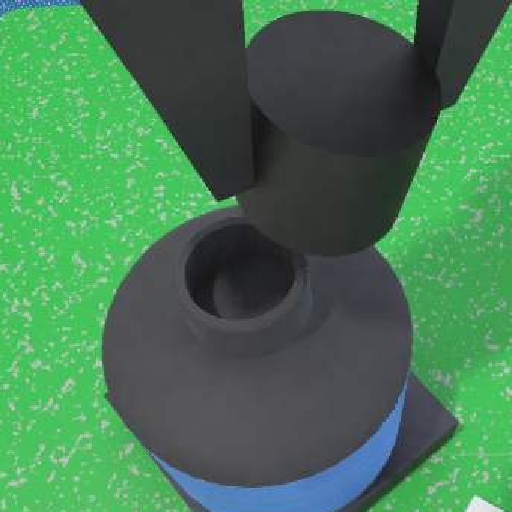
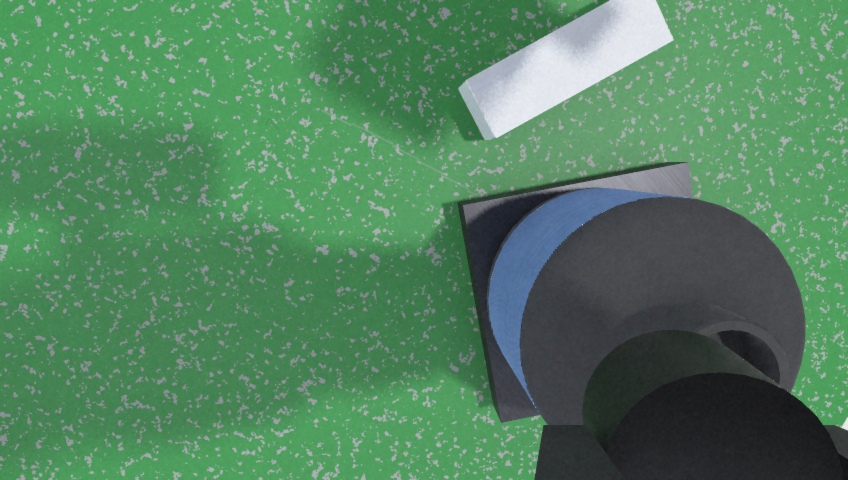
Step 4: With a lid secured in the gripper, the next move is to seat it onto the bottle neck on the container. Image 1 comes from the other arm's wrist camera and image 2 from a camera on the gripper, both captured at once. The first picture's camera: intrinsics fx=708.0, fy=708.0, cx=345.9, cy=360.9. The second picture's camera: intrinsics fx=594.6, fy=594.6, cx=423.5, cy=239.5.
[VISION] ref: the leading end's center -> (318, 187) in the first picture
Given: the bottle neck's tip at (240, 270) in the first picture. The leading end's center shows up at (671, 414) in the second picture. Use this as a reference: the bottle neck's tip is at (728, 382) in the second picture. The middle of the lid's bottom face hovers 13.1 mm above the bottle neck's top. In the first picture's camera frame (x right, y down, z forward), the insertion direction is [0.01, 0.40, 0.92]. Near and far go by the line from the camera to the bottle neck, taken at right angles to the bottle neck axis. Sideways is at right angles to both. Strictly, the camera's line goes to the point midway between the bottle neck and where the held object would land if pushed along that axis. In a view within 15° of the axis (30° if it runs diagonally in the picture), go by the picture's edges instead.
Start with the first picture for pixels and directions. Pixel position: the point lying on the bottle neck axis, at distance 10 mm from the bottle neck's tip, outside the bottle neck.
(231, 241)

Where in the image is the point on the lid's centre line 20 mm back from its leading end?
(339, 103)

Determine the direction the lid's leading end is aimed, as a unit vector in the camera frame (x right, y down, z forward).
[-0.20, 0.45, 0.87]

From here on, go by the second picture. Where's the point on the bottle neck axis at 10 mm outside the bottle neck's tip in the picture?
(759, 402)

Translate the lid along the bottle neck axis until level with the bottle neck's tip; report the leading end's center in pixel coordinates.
(639, 386)

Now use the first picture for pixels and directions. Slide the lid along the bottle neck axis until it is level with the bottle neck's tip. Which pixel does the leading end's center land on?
(321, 229)

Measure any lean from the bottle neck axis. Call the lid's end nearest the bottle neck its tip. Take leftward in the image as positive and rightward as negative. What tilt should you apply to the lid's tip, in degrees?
-12°

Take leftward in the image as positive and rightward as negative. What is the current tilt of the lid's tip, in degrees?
12°

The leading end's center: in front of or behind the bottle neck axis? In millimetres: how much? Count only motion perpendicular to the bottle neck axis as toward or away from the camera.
behind, 6.4 mm

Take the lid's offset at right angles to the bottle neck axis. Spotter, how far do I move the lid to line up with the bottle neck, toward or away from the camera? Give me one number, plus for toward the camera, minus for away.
+6.4 mm

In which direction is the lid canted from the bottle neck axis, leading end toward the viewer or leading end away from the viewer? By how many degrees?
toward, 1 degree

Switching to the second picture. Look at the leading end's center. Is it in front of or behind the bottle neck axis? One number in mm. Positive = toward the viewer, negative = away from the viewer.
14.3

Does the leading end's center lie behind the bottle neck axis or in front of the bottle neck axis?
in front

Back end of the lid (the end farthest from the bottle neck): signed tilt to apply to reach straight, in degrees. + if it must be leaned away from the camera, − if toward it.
11°

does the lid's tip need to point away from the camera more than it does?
no
